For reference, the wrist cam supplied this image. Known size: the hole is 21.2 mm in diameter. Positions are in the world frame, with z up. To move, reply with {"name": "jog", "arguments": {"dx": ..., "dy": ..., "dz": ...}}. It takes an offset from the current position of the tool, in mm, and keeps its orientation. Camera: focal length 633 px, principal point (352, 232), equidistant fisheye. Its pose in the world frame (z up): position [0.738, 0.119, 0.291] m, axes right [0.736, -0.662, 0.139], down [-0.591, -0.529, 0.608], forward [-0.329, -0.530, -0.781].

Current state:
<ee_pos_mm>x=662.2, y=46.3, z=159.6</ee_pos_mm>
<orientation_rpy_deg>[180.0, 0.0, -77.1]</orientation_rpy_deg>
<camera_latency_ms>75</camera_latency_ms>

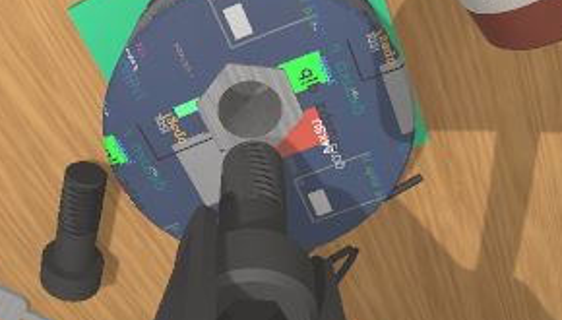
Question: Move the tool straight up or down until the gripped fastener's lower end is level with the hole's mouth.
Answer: {"name": "jog", "arguments": {"dx": 0.0, "dy": 0.0, "dz": -15.9}}
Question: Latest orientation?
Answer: [180.0, 0.0, -77.1]
